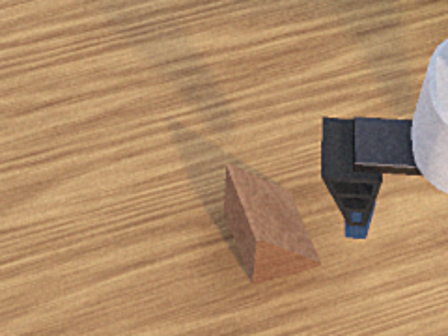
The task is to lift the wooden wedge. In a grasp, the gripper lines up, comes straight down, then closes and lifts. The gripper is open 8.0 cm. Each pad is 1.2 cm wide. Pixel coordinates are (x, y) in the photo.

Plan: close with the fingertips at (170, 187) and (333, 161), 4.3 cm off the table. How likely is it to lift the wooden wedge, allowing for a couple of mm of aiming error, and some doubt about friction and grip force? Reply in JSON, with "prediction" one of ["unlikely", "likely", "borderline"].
{"prediction": "borderline"}
